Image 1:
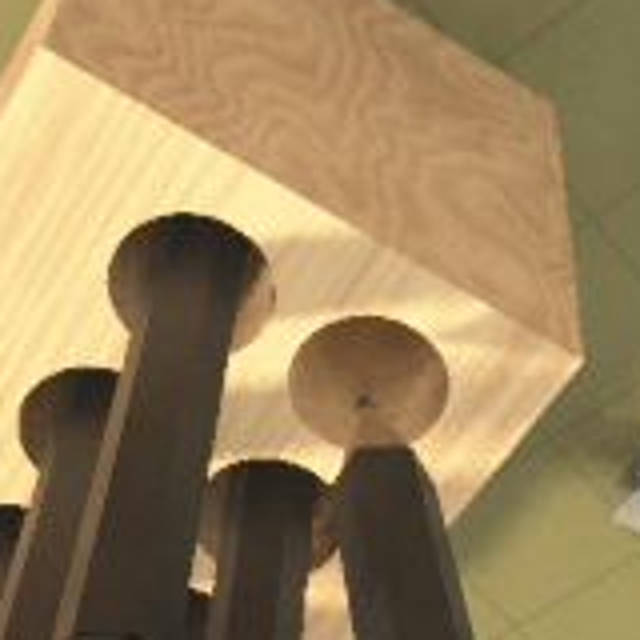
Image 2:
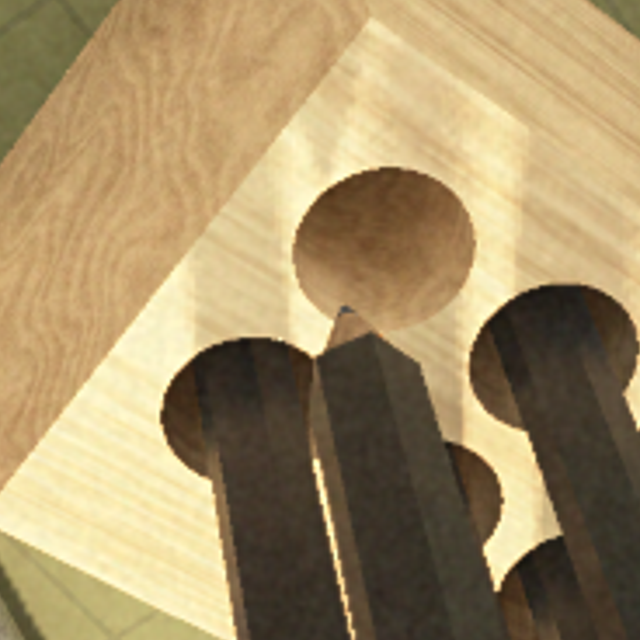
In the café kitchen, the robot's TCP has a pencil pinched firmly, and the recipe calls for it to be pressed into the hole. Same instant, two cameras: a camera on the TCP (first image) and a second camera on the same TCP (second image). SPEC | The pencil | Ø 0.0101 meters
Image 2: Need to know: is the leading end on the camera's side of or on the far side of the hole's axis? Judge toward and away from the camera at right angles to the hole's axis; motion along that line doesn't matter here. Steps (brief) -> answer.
Image 2: leading end at [345, 310], hole at [384, 251]
Image 1: leading end at [363, 398], hole at [368, 385]
Let g be the gap along the axis, d the offset away from image 2's camera, and s the offset to the right in image 2
s ≈ -5.0 mm
In image 2 it looks 3.9 mm out along the axis: 0.51 g + 0.86 d + 0.02 s = 3.9
In image 1 it looks -0.4 mm across the axis (right is positive): -0.92 d + 0.38 s = -0.4
Solving: g = 10.6 mm, d = -1.6 mm
So: camera's side
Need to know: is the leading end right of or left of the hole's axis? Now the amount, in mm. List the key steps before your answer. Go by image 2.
Leading end at [345, 310], hole at [384, 251]
Gap along the axis ≈ 10.8 mm
Pushed straight in, it lands at [329, 250]
Its miss has a component of 53.1 px left
Scale that way ≈ 10.69 px/mm
Offset = 53.1 / 10.69 = 5.0 mm
So: left, 5.0 mm
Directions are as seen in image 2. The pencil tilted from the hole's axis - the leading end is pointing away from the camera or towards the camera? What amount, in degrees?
away, 8°
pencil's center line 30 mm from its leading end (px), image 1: [399, 567]
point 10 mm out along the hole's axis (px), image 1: [365, 437]
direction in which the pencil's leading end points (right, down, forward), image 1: [-0.14, -0.57, 0.81]
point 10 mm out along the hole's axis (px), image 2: [401, 306]
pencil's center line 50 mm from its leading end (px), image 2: [413, 582]
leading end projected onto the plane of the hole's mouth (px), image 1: [367, 343]
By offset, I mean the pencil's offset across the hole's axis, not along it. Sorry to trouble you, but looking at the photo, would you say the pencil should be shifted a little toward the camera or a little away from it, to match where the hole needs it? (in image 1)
away
